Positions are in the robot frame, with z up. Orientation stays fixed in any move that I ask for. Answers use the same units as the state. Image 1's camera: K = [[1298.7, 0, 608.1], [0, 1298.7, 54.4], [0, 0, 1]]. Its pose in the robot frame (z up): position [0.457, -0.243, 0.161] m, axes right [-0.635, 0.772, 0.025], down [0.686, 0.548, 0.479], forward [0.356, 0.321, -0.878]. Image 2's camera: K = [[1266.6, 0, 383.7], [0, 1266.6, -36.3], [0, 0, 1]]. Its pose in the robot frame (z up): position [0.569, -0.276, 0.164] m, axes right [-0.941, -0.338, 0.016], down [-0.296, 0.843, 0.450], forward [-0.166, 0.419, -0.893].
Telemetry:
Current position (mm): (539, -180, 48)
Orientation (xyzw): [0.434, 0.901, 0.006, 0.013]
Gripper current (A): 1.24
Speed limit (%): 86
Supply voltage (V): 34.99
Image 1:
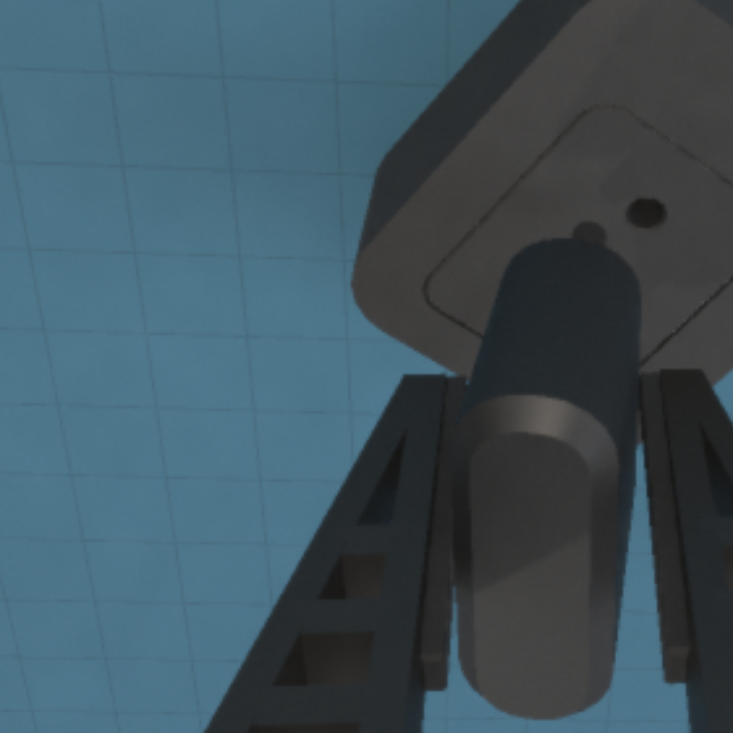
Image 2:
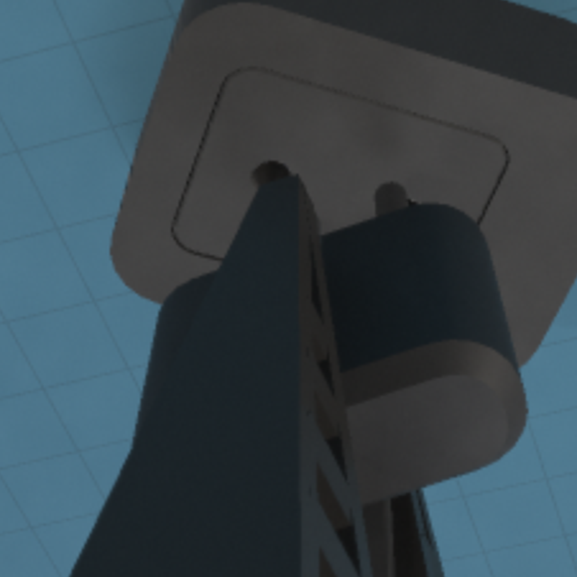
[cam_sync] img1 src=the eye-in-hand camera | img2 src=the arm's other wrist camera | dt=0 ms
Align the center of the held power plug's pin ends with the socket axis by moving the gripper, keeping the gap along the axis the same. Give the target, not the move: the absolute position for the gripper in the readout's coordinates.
(537, -180, 48)
